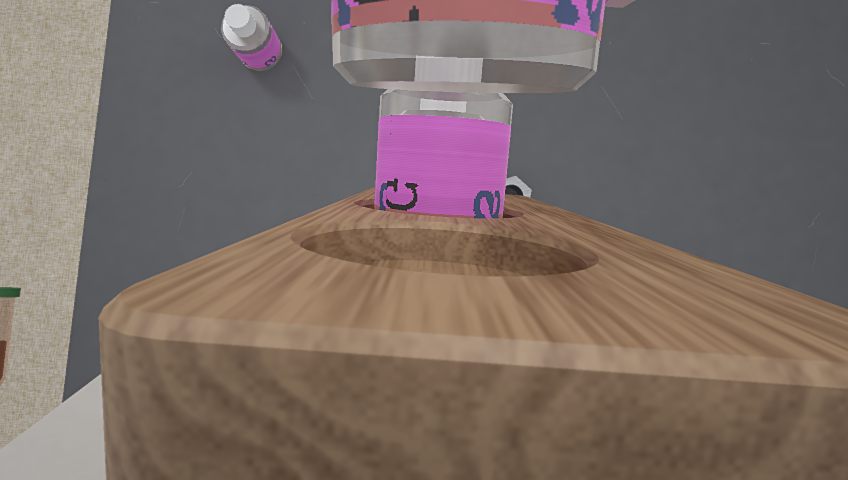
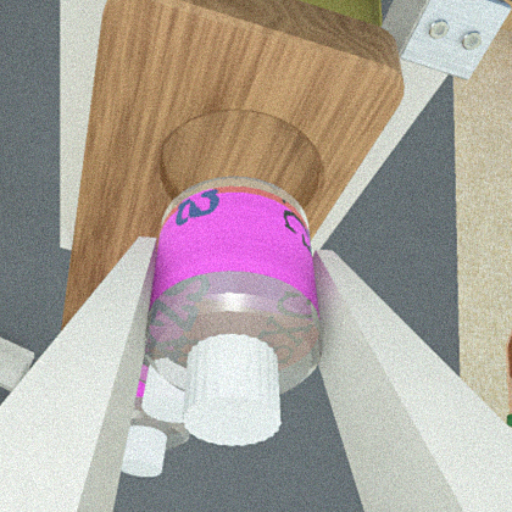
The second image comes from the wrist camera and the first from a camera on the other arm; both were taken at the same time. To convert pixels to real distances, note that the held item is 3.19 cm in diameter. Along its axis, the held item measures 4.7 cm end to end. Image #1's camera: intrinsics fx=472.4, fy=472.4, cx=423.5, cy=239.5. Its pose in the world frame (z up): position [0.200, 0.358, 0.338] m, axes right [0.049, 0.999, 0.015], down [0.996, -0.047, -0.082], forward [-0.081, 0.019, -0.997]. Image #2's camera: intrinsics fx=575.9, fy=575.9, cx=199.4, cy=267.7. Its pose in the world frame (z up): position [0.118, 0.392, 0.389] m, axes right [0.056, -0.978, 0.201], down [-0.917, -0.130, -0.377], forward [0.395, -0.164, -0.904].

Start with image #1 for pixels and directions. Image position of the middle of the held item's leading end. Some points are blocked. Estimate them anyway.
[461, 88]

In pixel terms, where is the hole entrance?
[443, 240]

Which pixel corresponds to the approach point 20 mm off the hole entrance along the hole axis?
[454, 95]

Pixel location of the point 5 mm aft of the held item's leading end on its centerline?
[463, 46]

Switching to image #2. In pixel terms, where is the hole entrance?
[238, 180]

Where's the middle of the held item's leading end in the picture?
[234, 229]

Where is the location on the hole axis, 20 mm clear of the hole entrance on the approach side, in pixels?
[231, 241]

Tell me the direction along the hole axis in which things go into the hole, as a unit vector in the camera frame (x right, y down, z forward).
[0.11, -0.78, 0.62]

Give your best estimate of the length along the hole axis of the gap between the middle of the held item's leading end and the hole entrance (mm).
20 mm

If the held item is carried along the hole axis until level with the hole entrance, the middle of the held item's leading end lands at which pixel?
[240, 167]

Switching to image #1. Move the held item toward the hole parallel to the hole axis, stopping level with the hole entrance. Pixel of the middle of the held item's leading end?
[449, 245]

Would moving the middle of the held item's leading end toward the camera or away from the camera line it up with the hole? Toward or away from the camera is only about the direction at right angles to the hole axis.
Away

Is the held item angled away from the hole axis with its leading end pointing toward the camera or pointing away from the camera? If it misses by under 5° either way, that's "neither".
Away

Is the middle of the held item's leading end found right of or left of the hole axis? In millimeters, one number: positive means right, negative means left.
1

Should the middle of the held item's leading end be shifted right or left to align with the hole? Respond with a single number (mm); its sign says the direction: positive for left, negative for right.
1

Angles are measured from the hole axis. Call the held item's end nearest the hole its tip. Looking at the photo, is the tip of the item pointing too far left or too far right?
It's pointing too far right.

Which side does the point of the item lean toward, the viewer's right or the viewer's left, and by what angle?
The viewer's right, 2°
